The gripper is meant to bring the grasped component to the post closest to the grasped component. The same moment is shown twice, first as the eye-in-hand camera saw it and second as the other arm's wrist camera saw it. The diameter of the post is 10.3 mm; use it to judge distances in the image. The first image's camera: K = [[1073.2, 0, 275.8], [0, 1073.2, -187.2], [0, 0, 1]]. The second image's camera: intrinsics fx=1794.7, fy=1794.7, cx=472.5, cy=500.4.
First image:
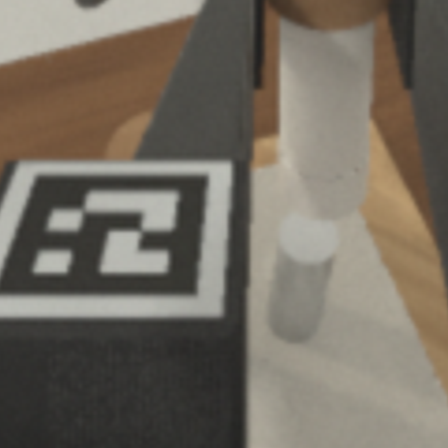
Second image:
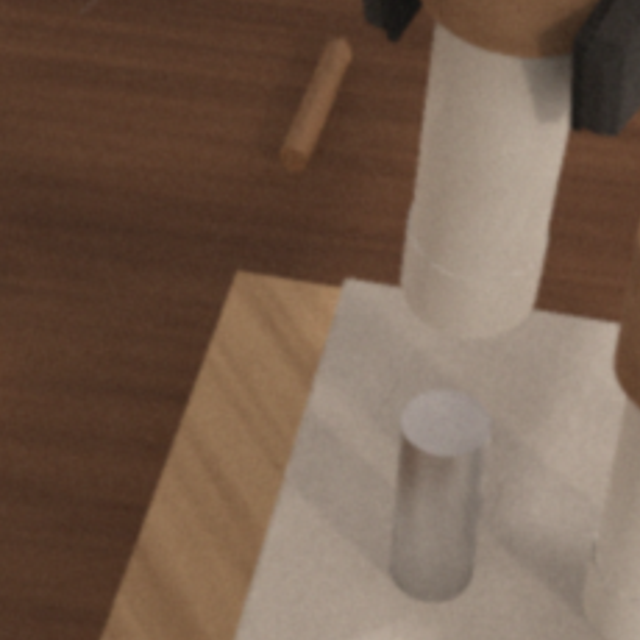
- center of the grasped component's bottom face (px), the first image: [323, 185]
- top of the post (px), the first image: [308, 236]
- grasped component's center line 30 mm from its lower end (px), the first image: [326, 44]
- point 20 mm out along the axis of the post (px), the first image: [321, 165]
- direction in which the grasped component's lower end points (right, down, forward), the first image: [0.00, 0.86, 0.51]
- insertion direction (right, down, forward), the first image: [-0.09, 0.80, 0.59]
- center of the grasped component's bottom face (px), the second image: [468, 286]
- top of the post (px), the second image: [446, 422]
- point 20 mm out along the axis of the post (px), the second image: [459, 291]
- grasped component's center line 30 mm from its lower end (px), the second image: [503, 77]
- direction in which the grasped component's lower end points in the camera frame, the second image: [-0.11, 0.55, 0.83]
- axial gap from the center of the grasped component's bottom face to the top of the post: 19 mm
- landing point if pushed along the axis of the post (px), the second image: [455, 408]
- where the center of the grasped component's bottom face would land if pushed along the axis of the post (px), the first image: [310, 249]

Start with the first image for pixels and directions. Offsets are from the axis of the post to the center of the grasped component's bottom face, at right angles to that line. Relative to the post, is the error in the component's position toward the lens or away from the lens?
Toward the lens

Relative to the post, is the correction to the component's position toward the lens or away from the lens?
Away from the lens

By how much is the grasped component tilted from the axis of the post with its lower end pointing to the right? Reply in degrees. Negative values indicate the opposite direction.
6

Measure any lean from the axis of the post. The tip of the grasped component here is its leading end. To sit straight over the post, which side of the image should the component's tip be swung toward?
Left

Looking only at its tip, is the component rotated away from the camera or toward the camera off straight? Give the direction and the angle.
Toward the camera, 5°

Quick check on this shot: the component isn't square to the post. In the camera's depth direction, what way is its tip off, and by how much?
Toward the camera, 5°

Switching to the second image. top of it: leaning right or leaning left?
right

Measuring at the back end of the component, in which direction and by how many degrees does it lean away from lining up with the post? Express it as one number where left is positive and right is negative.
-2°
